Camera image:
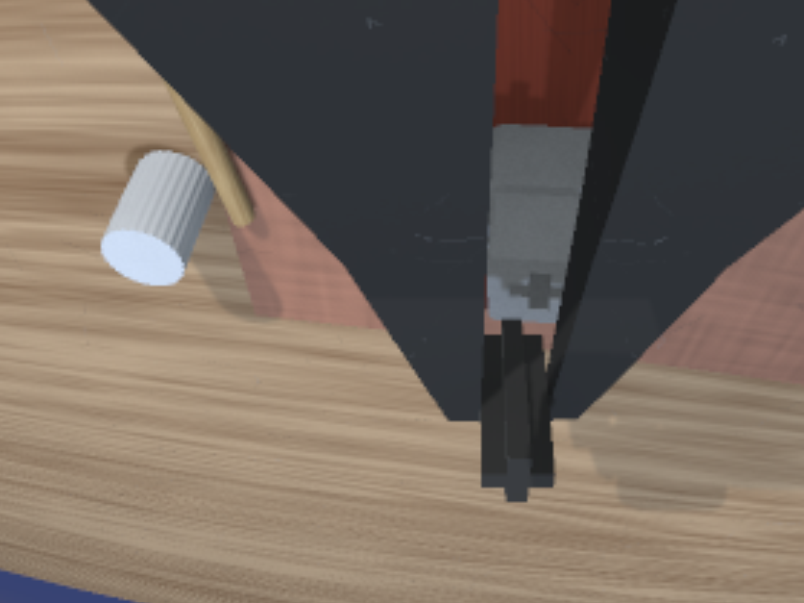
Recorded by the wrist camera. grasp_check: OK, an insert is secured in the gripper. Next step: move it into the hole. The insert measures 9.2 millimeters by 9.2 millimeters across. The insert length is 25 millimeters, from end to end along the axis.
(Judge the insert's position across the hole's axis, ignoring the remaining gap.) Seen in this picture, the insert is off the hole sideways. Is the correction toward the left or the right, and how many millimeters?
Toward the right, 4 mm

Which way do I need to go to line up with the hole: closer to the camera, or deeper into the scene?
Deeper into the scene.

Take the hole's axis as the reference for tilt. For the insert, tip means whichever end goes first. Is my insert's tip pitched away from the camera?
Yes.

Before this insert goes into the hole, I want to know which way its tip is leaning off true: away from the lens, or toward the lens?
Away from the lens

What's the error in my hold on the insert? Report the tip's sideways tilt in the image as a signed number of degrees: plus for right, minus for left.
-6.2°

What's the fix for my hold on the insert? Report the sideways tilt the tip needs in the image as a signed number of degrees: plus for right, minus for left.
6.2°

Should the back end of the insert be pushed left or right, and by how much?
Left, 6.2°
